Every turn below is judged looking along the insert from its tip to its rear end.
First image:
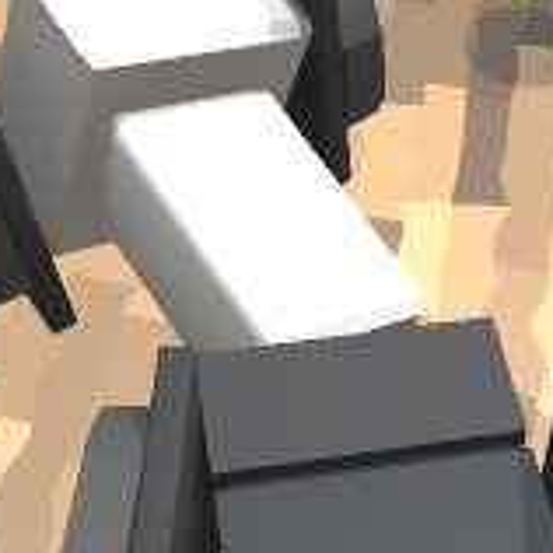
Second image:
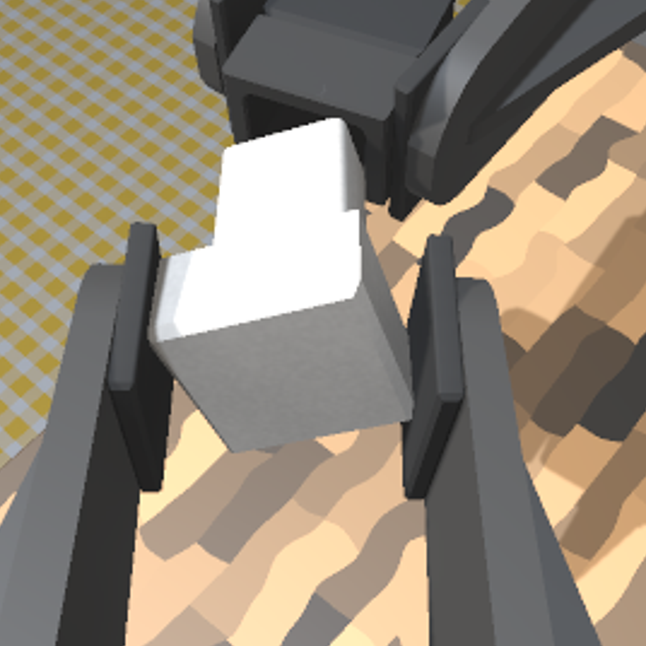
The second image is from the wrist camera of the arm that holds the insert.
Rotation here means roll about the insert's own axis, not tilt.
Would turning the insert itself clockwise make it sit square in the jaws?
no
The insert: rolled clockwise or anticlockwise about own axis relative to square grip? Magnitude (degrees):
clockwise, 21 degrees
